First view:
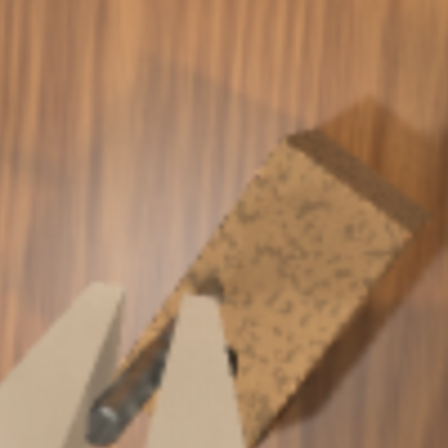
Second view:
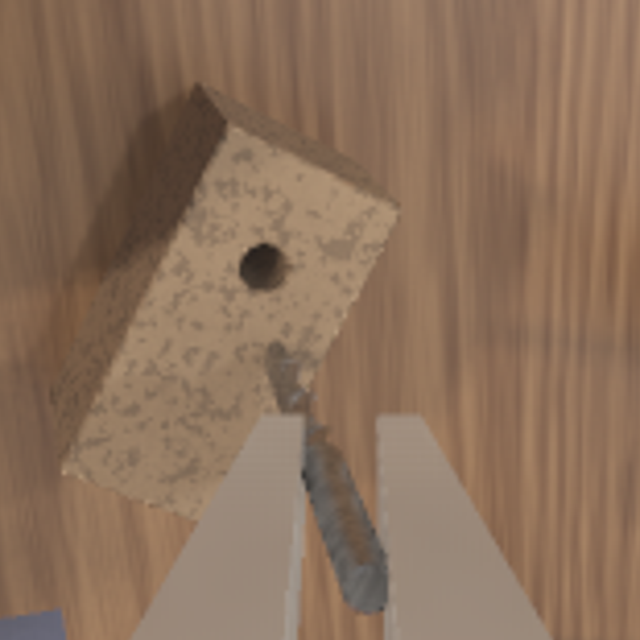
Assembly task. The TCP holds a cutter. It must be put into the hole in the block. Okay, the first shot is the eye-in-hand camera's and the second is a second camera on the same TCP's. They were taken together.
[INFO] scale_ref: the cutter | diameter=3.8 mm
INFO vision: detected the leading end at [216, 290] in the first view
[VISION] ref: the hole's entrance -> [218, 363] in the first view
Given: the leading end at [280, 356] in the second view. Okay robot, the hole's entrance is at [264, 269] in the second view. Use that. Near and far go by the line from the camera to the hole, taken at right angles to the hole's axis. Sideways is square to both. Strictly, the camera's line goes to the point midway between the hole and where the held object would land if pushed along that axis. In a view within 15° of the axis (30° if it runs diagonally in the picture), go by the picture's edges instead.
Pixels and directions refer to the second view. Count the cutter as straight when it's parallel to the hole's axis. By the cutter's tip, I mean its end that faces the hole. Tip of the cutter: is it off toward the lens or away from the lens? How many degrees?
Away from the lens, 5°
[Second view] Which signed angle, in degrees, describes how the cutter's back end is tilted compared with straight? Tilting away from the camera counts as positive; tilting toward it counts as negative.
-5°
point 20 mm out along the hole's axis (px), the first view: [173, 399]
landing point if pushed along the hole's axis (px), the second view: [279, 355]
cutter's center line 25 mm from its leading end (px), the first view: [172, 342]
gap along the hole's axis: 0.3 mm
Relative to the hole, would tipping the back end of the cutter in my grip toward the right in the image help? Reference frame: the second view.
Yes
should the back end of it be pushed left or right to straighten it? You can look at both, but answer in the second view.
right
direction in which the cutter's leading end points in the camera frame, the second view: [-0.15, -0.37, 0.92]
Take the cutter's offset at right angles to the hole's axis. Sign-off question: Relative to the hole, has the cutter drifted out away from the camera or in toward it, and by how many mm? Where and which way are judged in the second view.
Out away from the camera, 8.8 mm
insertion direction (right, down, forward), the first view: [0.22, -0.09, 0.97]
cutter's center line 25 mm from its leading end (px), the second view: [312, 440]
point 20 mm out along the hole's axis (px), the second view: [304, 336]
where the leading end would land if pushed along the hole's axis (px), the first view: [217, 290]
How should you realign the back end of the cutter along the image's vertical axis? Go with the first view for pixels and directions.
Tilt it up
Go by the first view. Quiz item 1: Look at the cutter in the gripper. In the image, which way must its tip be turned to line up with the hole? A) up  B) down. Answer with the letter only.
B
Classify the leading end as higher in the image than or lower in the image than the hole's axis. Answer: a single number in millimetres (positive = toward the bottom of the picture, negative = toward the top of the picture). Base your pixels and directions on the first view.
-9.3
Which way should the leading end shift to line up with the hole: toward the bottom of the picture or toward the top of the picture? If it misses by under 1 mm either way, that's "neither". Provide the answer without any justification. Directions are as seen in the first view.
down
